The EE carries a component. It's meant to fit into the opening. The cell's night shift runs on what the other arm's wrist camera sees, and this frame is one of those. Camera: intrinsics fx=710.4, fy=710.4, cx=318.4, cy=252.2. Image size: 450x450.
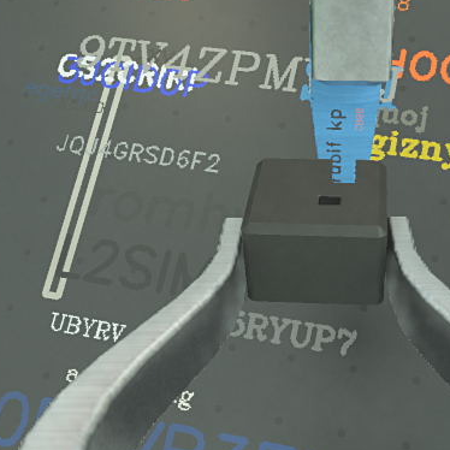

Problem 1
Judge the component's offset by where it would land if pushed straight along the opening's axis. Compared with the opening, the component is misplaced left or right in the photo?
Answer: Right

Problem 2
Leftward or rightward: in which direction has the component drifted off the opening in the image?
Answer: Rightward

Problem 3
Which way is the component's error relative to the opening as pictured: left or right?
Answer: Right

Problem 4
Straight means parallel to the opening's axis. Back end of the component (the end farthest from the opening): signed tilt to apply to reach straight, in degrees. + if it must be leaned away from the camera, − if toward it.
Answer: -5°

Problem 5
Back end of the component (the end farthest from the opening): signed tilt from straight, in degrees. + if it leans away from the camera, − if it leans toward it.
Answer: 5°

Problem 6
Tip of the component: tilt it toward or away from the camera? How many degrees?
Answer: Away, 5°

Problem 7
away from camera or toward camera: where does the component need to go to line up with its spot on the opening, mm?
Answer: away from camera, 7.6 mm

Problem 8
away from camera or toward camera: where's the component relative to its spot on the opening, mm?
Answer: toward camera, 7.6 mm
